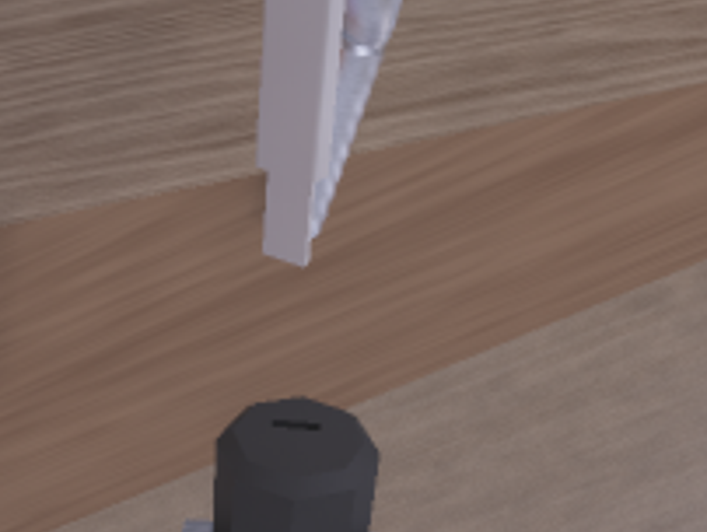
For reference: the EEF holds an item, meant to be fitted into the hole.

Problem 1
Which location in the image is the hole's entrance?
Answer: [296, 425]
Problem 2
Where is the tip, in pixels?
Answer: [285, 259]
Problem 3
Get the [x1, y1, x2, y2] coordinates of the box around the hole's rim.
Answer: [271, 419, 320, 430]
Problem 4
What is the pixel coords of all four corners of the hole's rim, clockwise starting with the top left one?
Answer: [272, 419], [320, 423], [319, 430], [271, 426]
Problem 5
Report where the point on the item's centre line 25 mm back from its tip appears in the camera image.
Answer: [301, 47]
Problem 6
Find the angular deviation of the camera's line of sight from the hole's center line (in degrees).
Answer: 53°
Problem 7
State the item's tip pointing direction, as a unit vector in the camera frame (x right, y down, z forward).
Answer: [-0.10, 0.84, 0.53]
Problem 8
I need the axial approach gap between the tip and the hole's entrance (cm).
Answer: 2.61 cm
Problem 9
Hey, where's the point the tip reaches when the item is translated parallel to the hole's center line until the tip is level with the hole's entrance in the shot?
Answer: [272, 433]
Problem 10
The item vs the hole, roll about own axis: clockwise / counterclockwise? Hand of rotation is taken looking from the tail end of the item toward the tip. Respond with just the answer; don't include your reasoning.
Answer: Clockwise
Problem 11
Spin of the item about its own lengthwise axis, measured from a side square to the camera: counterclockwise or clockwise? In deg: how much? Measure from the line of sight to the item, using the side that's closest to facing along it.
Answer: Unclear from this view: somewhere between 43° clockwise and 11° clockwise. I'd look again from closer, or from another side.
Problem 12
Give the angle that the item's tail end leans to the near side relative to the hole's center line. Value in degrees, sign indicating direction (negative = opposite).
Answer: -3
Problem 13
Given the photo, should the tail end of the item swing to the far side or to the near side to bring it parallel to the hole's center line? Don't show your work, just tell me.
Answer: Near side
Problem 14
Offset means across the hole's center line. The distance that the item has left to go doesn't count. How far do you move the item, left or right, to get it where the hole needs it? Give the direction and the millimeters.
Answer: 3.0 mm right
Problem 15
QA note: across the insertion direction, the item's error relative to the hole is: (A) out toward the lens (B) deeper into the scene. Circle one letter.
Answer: A
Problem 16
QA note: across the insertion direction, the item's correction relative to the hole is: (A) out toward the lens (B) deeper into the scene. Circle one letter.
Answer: B
